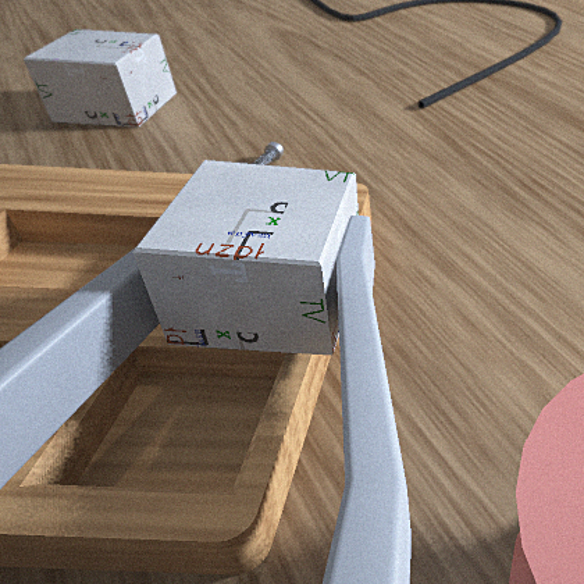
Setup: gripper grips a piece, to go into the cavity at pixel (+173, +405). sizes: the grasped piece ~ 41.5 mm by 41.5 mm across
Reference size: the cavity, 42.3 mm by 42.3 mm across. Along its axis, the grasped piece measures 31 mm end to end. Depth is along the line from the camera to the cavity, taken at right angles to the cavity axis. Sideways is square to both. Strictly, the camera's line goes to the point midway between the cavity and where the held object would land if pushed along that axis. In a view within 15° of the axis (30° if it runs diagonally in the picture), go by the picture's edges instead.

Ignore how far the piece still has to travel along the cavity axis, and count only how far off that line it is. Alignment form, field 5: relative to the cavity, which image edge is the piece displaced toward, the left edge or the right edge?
Right edge
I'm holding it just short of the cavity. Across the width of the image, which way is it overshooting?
To the right.
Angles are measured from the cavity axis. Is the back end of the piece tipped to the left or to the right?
right
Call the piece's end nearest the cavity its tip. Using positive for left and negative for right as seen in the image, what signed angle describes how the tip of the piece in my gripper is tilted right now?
2°
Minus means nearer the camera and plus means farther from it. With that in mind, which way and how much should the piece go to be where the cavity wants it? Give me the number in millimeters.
-20.5 mm
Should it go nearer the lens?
Yes
